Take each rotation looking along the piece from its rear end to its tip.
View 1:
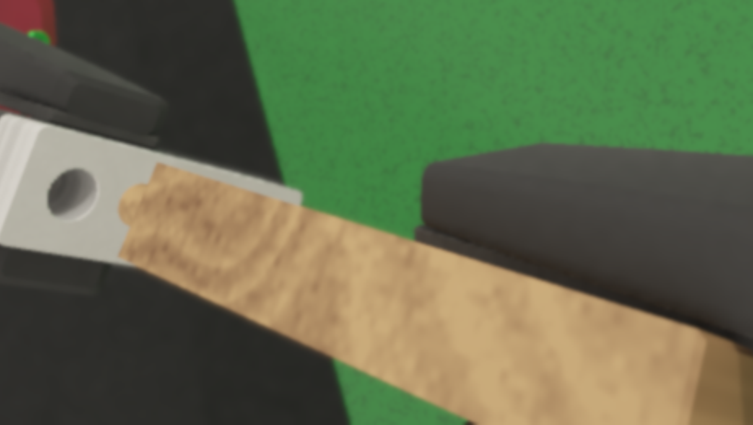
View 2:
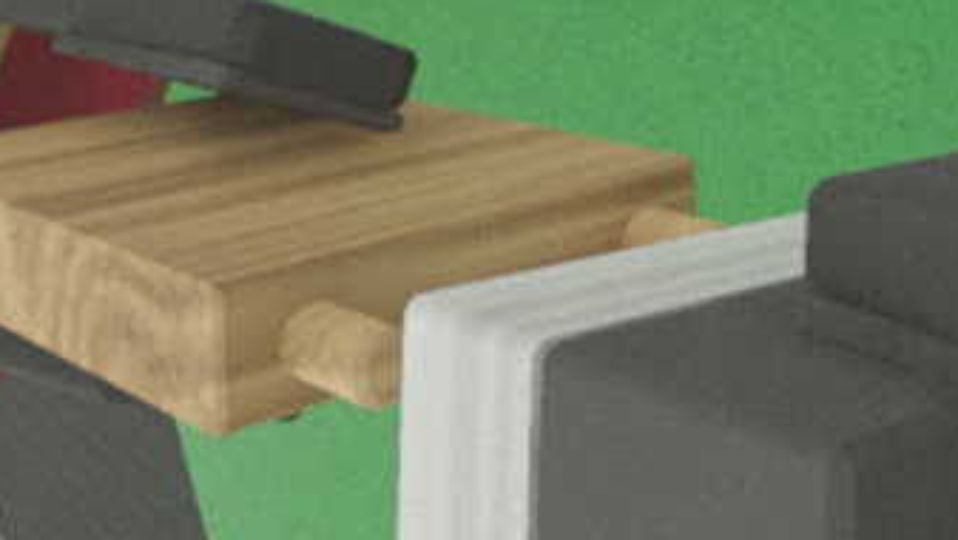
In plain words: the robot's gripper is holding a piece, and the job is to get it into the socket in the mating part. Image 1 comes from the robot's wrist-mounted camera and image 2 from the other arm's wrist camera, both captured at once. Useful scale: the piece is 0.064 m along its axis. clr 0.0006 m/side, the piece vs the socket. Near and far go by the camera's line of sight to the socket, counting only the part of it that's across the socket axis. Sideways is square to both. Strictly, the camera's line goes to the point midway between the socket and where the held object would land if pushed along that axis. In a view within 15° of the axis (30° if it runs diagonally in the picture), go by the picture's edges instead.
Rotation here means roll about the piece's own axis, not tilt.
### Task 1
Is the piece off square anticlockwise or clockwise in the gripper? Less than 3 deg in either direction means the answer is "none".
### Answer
Clockwise
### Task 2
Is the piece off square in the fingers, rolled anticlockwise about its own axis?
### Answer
No
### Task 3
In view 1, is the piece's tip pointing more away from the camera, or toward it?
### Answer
Away
